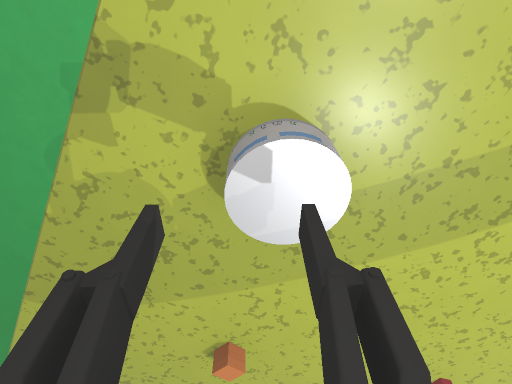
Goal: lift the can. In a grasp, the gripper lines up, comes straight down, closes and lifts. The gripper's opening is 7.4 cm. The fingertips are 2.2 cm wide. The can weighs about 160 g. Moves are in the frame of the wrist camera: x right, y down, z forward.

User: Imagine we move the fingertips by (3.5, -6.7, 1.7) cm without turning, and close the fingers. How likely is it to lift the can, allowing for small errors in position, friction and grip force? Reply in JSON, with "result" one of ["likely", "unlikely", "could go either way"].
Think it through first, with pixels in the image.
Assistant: Open fingertips: (230, 104) and (354, 104)
Their height above the table: 2.3 cm
Way in: clear.
Between the pads: nothing. They close 0.6 cm to the side of it.
Answer: {"result": "unlikely"}

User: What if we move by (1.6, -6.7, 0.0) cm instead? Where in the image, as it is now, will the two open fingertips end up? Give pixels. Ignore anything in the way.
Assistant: (191, 95) and (329, 96)

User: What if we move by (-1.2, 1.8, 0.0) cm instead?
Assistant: (140, 254) and (278, 253)

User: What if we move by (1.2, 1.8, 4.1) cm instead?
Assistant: (198, 240) and (308, 240)

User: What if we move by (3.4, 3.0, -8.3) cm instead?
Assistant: (191, 372) and (477, 367)
